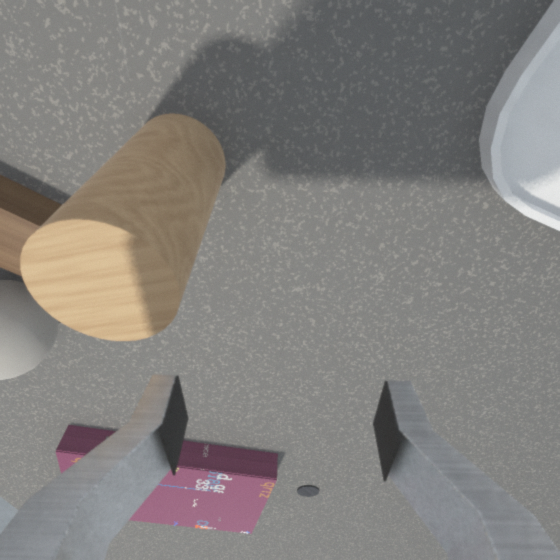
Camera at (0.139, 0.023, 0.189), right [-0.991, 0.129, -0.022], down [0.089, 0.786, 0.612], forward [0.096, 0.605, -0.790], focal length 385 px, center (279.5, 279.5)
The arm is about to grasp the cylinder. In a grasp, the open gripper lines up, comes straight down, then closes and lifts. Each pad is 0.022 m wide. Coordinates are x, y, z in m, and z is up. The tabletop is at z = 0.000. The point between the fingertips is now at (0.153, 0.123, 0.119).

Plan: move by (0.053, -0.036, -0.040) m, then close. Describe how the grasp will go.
It's held firmly, and lifts cleanly.

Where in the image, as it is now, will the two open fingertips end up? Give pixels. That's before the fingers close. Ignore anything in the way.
(30, 243) and (201, 247)
